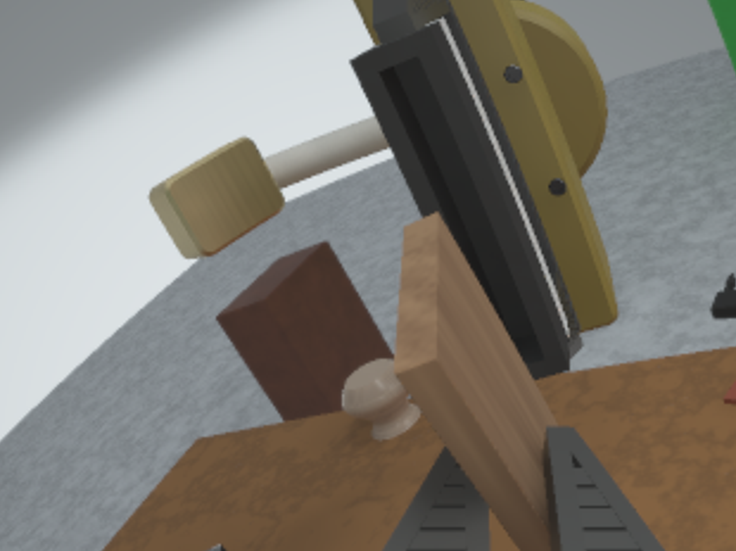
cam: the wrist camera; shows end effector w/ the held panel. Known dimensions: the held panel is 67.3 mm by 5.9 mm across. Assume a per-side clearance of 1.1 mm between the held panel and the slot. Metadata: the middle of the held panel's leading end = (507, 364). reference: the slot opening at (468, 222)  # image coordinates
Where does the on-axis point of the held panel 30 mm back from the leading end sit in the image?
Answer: (517, 491)
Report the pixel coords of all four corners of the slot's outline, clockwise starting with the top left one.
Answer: (378, 72), (417, 55), (545, 359), (509, 369)
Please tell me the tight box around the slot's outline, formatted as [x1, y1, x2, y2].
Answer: [378, 55, 545, 369]
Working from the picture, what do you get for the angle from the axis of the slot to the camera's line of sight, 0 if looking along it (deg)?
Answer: 19.7 degrees
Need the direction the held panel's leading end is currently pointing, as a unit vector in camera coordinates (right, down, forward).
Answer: [0.03, -0.75, 0.66]
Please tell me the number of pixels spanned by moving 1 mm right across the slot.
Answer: 5.0
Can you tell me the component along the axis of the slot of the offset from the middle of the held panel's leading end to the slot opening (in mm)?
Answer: 26.5 mm
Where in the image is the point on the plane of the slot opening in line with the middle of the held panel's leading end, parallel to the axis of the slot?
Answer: (512, 302)
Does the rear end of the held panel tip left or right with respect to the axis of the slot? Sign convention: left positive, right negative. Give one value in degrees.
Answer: -7.6
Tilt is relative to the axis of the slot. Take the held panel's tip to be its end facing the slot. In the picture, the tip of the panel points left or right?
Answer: left
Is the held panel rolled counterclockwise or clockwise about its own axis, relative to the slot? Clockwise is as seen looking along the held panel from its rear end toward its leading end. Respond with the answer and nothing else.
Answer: Counterclockwise
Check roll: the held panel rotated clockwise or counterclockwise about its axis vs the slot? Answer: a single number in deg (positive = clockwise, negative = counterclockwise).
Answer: -3.2
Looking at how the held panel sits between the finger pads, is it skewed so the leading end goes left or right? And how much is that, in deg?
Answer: 0.0 degrees
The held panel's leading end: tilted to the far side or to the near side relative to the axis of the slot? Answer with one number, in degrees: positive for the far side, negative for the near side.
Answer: -10.2
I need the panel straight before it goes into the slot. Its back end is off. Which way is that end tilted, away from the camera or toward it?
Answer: Away from the camera.
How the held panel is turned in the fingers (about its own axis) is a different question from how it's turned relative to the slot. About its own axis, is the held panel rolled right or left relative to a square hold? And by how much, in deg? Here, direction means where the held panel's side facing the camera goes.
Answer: Left, 26.5 degrees
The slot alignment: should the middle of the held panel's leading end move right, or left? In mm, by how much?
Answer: Left, 11.4 mm
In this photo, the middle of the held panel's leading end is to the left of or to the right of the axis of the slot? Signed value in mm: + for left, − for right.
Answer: -11.4
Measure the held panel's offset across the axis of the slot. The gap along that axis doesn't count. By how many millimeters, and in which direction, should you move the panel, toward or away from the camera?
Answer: 16.2 mm toward the camera
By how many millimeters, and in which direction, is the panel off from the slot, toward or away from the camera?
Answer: 16.2 mm away from the camera
